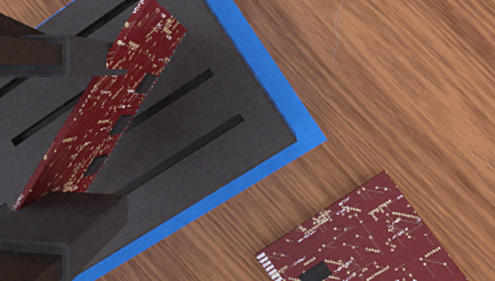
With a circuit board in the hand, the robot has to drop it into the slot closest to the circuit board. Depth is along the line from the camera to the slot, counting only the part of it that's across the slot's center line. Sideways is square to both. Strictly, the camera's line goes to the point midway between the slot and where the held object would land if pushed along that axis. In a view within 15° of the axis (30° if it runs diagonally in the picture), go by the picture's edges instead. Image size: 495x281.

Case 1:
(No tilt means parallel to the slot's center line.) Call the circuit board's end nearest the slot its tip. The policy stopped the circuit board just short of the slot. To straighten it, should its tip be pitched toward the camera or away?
Its tip should be pitched toward the camera.
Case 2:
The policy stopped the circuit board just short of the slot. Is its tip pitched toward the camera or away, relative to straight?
Its tip is pitched away from the camera.
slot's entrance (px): [122, 130]
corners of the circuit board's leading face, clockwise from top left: [181, 32], [185, 34], [74, 212], [70, 209]
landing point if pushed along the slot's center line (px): [132, 121]
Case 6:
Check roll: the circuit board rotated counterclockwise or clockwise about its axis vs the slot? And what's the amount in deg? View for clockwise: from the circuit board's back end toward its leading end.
counterclockwise, 25°
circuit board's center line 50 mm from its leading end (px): [80, 131]
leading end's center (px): [127, 123]
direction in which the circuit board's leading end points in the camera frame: [0.20, 0.05, 0.98]
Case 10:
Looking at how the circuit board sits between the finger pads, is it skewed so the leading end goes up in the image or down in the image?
down
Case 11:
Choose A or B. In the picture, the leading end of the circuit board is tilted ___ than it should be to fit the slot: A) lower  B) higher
A
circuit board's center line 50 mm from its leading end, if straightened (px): [75, 142]
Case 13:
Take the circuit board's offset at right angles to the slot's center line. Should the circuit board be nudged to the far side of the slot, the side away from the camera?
Yes
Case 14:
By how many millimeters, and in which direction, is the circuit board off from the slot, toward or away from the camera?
4.4 mm toward the camera
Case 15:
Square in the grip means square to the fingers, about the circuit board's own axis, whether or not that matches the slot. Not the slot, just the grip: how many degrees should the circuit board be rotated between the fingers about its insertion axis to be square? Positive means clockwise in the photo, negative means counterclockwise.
-32°
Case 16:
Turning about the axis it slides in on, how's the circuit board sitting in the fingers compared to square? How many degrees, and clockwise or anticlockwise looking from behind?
32 degrees clockwise
